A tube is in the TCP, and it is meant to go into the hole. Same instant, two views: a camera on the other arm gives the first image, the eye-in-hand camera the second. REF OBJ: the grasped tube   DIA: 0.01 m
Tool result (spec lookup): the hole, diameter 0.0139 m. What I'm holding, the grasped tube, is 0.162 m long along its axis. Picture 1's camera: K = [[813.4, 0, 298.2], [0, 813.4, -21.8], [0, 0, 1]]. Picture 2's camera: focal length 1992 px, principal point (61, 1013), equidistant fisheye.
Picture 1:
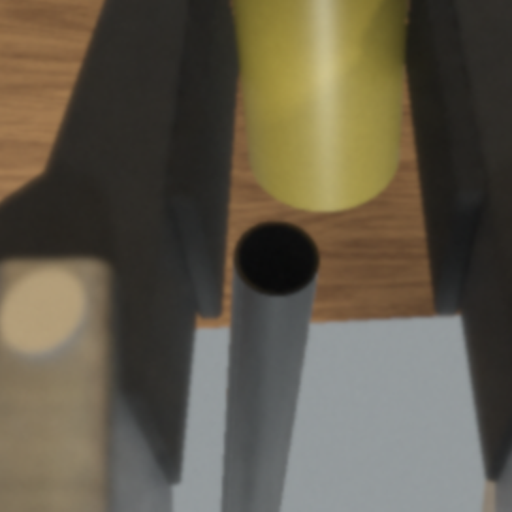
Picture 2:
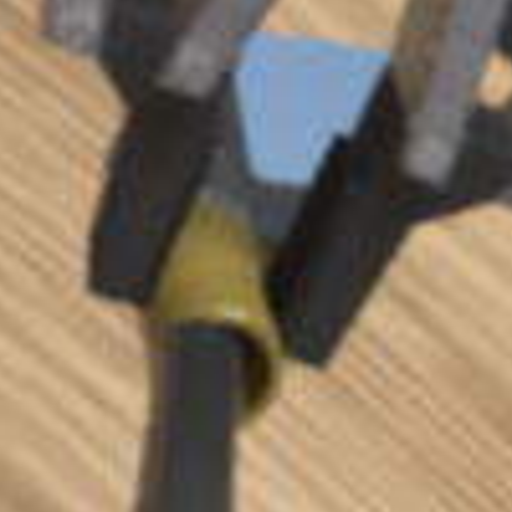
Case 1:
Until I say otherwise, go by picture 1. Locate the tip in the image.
(276, 257)
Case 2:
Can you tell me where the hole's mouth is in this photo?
(323, 152)
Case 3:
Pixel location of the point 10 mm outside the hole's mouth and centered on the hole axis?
(325, 210)
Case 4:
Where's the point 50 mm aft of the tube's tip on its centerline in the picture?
(256, 449)
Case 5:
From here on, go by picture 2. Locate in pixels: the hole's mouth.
(217, 373)
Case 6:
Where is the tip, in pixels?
(197, 357)
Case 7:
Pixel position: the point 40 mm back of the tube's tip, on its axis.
(185, 500)
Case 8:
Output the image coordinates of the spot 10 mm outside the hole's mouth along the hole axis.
(225, 404)
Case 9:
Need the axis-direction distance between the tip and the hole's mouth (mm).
12 mm
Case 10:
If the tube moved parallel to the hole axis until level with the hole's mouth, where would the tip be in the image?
(188, 322)
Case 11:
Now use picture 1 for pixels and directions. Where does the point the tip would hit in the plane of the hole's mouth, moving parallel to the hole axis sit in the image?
(271, 190)
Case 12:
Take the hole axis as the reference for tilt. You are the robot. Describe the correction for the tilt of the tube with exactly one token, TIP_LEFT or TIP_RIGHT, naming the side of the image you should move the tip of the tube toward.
TIP_LEFT
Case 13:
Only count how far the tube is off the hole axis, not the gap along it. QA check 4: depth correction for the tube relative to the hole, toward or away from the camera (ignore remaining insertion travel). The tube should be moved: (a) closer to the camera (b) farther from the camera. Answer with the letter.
b
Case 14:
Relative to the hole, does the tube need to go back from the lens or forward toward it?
Back from the lens, 5 mm.
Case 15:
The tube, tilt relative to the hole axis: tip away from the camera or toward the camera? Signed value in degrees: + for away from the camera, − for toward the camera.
-2
